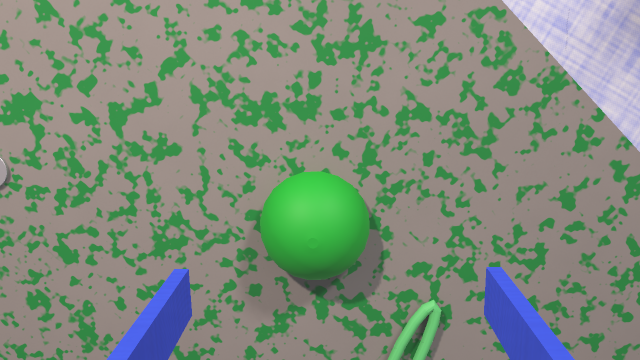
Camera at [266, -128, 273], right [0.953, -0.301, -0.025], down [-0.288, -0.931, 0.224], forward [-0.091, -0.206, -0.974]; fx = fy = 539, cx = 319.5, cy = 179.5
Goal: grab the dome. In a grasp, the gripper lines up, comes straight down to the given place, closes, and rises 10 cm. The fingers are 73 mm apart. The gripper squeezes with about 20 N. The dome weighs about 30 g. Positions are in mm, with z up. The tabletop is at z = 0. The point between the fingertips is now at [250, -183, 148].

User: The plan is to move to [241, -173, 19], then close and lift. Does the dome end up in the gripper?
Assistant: No

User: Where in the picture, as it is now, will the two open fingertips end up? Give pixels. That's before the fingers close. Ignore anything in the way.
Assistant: [235, 163] and [387, 161]
